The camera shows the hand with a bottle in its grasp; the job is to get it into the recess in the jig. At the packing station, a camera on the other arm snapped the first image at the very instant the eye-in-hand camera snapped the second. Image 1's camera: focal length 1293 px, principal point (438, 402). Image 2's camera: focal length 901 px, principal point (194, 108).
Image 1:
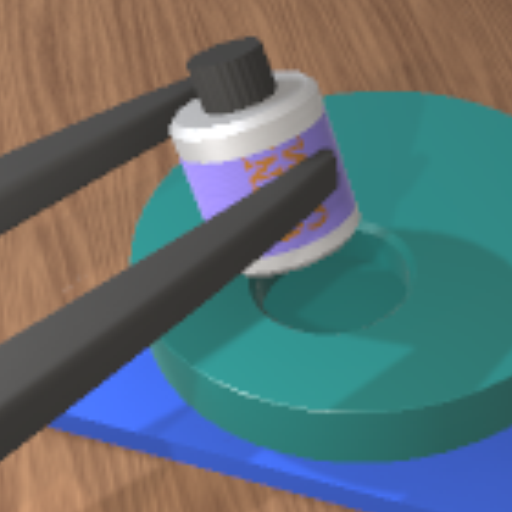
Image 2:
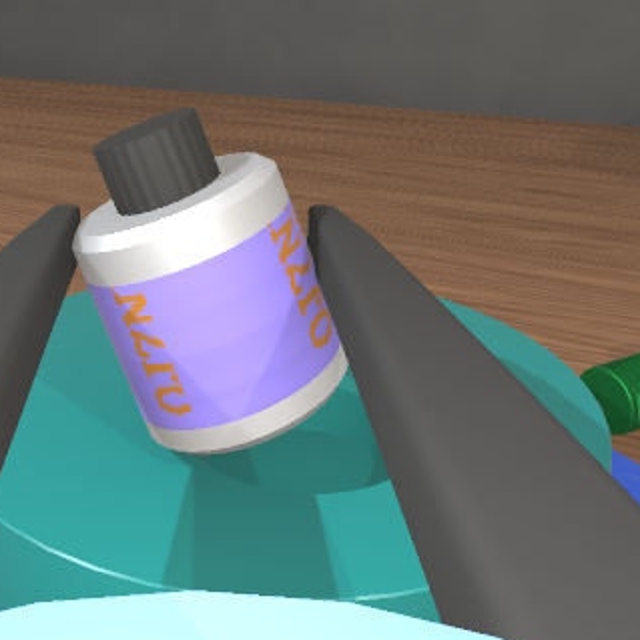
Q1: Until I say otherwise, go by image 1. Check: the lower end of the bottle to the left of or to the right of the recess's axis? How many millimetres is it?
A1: Left, 9.3 mm

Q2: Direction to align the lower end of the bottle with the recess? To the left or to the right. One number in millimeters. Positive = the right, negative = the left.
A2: 9.3

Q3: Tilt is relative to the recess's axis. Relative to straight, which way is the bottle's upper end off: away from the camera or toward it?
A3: Its upper end is off away from the camera.

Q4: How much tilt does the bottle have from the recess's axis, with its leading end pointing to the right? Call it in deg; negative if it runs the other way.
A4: 11

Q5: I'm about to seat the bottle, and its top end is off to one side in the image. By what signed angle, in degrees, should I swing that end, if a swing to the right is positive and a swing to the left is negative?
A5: 11°

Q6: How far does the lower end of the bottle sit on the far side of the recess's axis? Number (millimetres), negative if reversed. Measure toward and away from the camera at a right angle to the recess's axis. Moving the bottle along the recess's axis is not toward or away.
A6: 4.9

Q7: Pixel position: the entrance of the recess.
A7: (332, 273)

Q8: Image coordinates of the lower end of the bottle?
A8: (292, 243)

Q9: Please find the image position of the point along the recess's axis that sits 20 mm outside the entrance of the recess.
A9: (325, 216)

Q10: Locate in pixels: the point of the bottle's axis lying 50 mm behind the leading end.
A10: (226, 61)

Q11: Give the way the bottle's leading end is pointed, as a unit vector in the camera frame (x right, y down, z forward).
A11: [0.26, 0.82, 0.51]

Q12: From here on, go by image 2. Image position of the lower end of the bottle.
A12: (251, 395)

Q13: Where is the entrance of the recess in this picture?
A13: (299, 423)

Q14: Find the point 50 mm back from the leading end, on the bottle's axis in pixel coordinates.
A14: (148, 140)

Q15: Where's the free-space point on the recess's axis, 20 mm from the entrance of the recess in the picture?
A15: (301, 322)

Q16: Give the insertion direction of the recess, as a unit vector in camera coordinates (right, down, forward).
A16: [0.00, 0.99, 0.17]

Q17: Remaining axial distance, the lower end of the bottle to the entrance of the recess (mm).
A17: 8.0 mm

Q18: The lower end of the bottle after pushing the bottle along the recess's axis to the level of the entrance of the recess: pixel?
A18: (250, 436)

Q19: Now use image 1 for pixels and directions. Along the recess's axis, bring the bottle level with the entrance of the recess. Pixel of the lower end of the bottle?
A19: (295, 265)
